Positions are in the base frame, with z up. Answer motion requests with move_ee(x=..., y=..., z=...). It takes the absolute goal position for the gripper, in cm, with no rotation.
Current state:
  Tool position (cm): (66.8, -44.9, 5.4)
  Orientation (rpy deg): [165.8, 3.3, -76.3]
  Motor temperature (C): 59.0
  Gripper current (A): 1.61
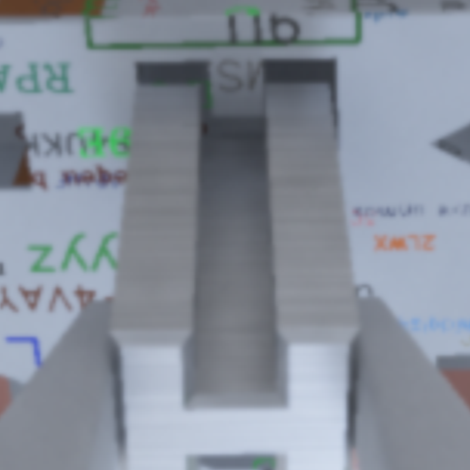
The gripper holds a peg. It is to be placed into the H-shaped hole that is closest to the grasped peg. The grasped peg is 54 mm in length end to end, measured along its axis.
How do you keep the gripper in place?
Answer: move_ee(x=66.8, y=-44.9, z=5.4)
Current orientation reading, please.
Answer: [165.8, 3.3, -76.3]
